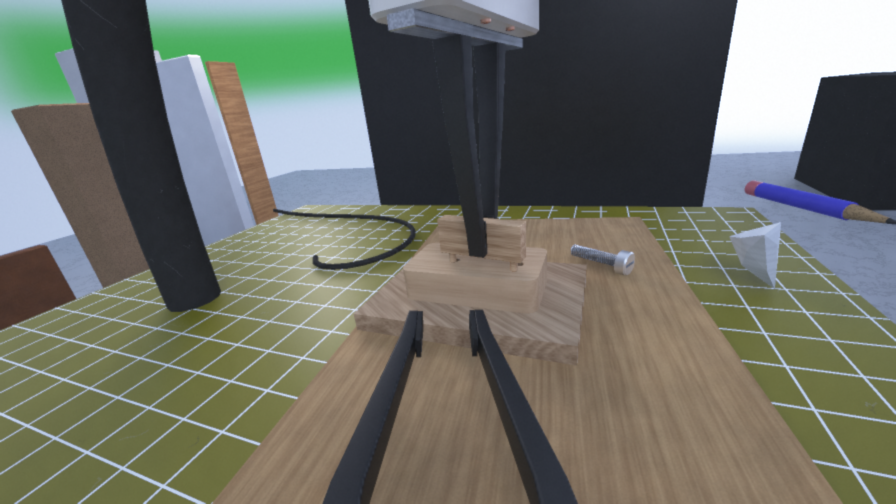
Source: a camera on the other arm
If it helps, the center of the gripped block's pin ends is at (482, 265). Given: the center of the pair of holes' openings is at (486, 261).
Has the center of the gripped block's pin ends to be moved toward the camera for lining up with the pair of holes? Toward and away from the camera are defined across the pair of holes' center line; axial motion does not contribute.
No
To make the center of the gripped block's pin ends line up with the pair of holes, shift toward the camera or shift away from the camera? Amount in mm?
Away, 7.2 mm
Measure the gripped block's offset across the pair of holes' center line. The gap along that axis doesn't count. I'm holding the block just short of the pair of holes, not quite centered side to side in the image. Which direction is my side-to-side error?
Leftward.
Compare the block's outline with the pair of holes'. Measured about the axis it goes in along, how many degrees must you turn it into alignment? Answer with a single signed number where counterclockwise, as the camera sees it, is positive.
+8 degrees
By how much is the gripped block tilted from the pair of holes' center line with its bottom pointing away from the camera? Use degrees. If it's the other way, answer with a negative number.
0
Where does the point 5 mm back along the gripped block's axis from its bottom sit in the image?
(481, 259)
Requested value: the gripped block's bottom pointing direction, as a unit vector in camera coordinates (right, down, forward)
[0.09, 0.92, 0.38]
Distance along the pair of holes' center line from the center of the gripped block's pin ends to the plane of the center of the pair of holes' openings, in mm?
0.4 mm
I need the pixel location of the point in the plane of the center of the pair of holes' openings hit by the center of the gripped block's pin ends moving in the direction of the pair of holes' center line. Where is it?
(482, 266)
